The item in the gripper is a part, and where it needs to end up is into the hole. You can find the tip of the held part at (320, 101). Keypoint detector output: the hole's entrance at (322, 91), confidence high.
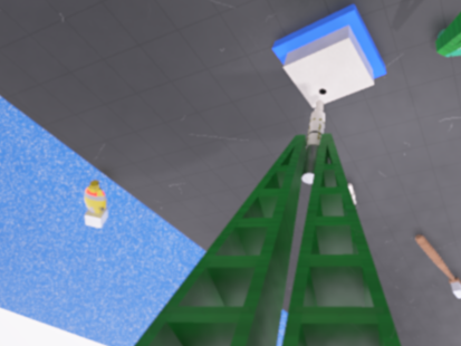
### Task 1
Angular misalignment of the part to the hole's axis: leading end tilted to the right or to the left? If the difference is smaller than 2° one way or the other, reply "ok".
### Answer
ok
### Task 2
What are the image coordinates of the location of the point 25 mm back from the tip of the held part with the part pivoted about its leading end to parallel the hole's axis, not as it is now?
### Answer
(316, 135)
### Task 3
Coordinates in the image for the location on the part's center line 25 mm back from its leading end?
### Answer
(315, 135)
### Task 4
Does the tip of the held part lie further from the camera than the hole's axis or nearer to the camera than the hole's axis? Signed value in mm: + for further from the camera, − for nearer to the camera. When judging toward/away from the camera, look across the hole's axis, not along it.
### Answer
2.0
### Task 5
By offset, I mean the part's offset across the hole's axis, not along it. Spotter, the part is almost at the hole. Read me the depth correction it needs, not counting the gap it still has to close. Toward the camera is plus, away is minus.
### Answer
+2.0 mm
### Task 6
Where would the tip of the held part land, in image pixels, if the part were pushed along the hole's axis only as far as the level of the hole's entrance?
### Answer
(320, 94)
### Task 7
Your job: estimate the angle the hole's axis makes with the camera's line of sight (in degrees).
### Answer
38
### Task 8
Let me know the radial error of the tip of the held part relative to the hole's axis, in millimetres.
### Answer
2.2
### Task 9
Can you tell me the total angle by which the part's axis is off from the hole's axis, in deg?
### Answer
1
